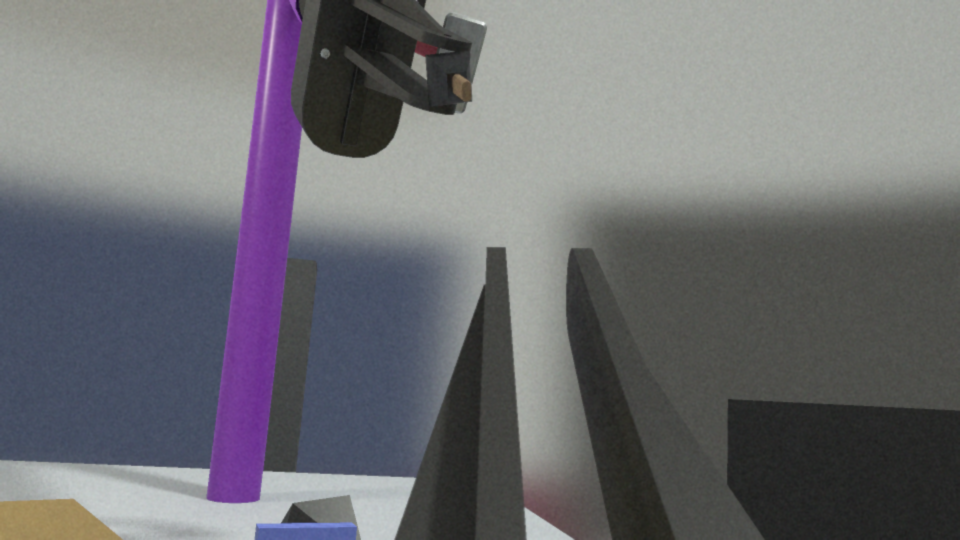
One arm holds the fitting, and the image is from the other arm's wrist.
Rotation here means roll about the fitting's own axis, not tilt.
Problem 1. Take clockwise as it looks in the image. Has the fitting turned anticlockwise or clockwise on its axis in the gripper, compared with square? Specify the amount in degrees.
anticlockwise, 18.1 degrees

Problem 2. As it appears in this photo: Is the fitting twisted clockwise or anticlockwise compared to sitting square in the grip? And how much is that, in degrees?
anticlockwise, 18.1 degrees

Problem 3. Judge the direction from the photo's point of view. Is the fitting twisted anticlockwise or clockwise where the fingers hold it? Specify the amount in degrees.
anticlockwise, 18.1 degrees
